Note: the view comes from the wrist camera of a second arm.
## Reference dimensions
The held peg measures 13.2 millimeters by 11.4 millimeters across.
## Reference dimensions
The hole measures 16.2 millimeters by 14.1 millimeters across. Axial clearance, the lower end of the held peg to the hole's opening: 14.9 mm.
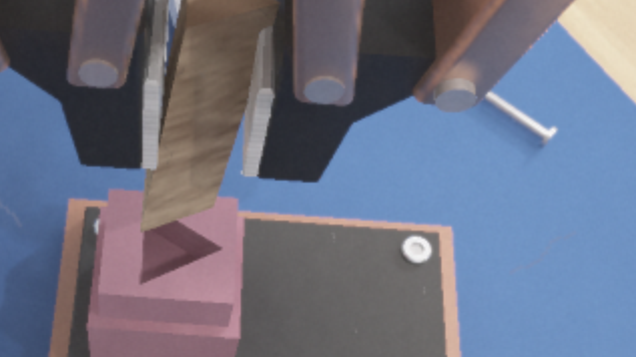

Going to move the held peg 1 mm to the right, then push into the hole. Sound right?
No. Tilt the held peg's top 6° to the left and 6° toward the viewer, pivoting on its lower end. Then make that move, and push it straight in.
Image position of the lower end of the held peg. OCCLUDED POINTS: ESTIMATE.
(166, 201)
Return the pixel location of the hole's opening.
(169, 244)
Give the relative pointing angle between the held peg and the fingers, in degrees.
8
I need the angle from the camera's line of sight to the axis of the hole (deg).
27
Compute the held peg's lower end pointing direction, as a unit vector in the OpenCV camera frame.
[-0.13, 0.52, 0.84]
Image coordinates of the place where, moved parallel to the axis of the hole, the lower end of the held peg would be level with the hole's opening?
(164, 243)
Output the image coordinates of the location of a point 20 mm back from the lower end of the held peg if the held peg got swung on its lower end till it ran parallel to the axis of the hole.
(171, 132)
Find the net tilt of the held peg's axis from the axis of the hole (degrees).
8
